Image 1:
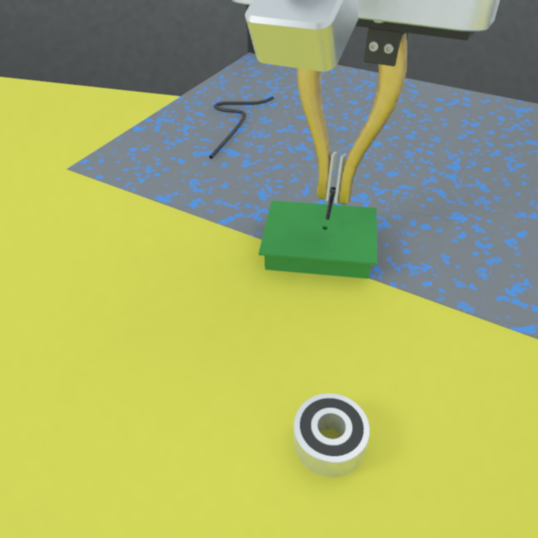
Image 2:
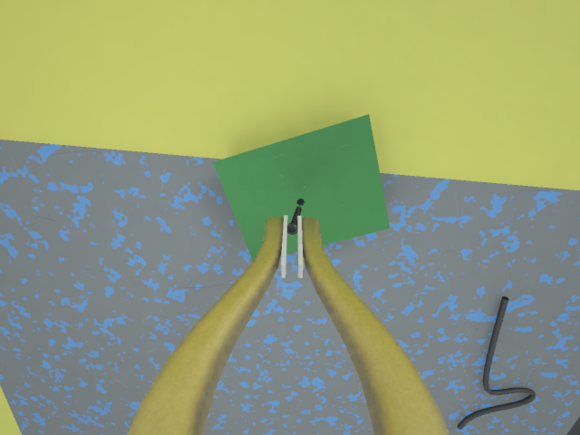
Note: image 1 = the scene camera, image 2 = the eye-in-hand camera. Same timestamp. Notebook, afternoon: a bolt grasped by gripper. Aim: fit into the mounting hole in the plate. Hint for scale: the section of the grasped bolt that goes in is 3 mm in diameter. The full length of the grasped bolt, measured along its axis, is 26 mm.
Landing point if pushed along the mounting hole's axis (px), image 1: (326, 227)
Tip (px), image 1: (327, 218)

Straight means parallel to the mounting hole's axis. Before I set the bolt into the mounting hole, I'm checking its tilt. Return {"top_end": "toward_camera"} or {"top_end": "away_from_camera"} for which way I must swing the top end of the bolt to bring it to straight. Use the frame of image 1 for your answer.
{"top_end": "away_from_camera"}
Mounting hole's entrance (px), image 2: (300, 202)
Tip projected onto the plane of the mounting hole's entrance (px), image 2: (298, 203)
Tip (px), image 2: (298, 208)
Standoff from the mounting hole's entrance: 7.7 mm

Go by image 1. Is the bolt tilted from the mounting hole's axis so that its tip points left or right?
Left
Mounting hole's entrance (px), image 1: (325, 227)
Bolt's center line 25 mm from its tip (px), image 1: (333, 189)
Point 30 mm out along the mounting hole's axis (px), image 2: (301, 226)
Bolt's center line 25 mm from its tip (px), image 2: (292, 228)

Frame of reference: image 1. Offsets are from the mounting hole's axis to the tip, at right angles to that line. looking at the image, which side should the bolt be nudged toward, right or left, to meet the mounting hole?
left

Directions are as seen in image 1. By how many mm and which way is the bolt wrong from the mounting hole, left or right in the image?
1.1 mm right

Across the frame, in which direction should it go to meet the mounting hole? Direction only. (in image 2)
right

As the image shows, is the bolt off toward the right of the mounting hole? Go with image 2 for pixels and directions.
No
